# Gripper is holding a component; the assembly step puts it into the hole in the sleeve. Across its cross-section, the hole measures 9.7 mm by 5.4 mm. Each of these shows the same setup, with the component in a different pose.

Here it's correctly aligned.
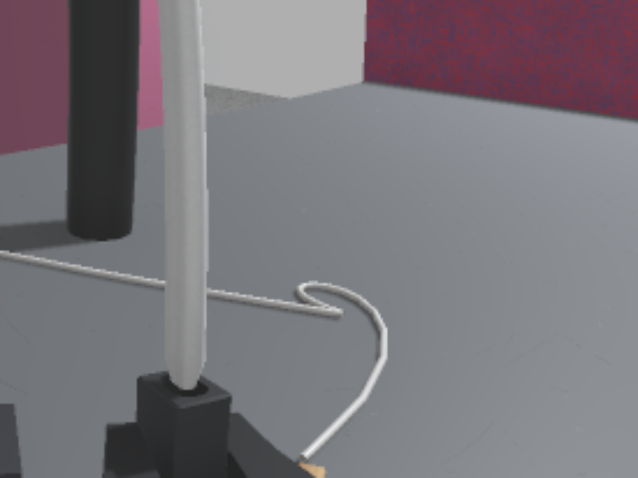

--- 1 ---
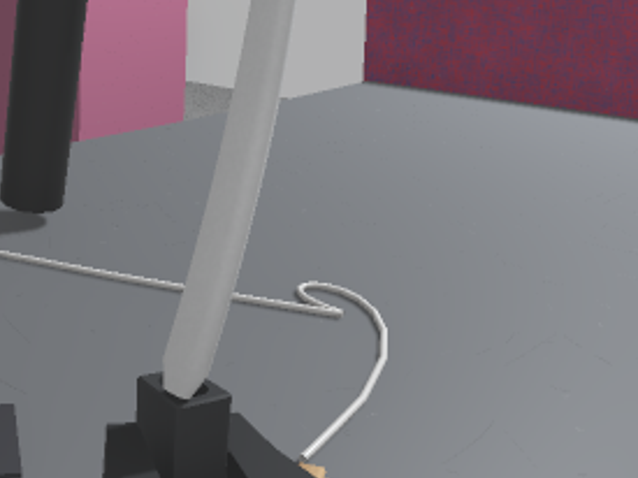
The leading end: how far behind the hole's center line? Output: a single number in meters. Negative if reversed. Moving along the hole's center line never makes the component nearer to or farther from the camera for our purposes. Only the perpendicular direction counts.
-0.004

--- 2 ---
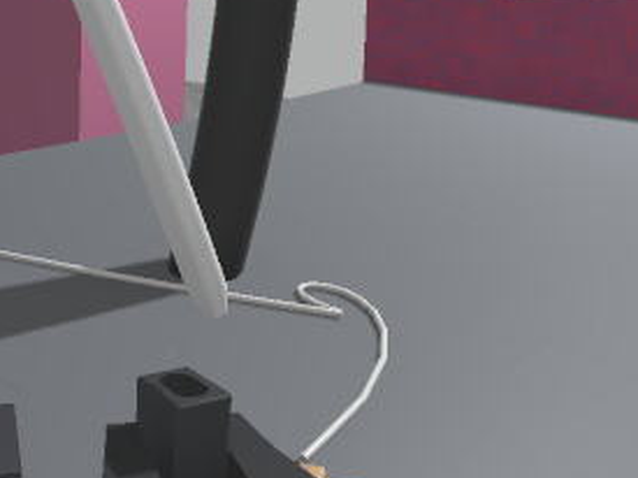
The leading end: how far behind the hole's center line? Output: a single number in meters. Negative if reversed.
0.004

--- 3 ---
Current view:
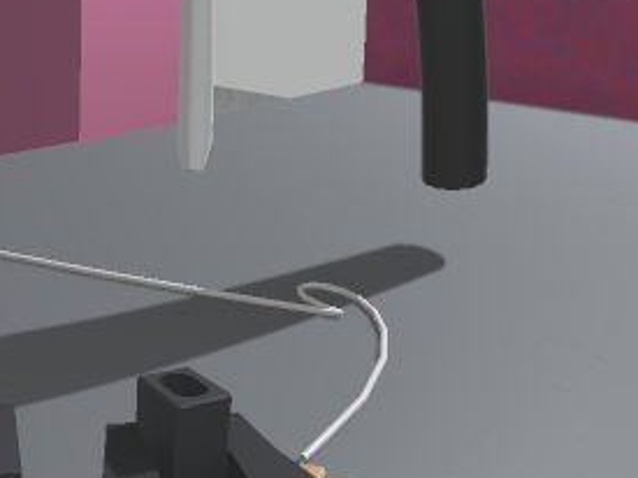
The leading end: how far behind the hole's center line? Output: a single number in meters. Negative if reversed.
0.003
